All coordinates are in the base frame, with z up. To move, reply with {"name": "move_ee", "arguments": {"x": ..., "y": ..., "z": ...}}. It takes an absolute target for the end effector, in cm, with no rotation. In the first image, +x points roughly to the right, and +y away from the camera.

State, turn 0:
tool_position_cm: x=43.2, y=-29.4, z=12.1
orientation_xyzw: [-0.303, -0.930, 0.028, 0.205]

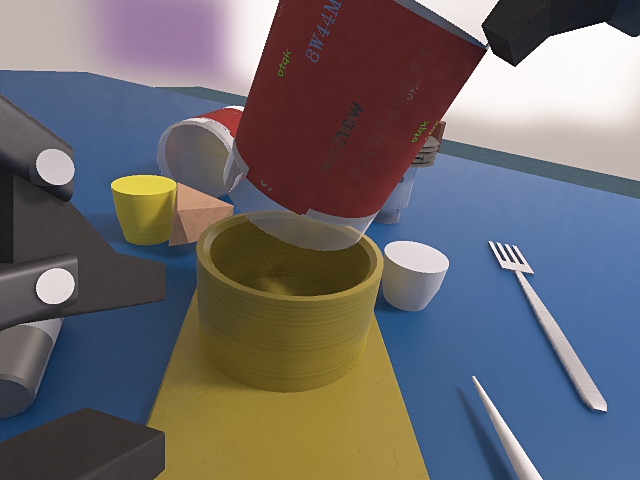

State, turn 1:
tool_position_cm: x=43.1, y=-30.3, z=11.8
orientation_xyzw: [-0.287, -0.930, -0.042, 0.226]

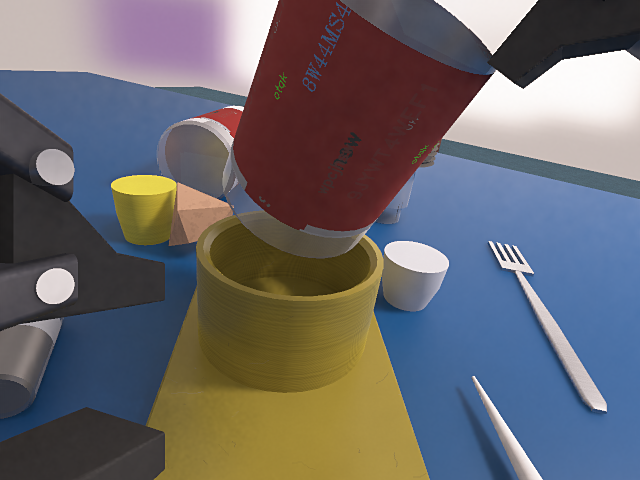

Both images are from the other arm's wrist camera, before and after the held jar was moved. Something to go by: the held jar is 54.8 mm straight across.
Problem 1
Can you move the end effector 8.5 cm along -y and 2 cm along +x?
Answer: {"name": "move_ee", "arguments": {"x": 45.1, "y": -38.8, "z": 11.8}}
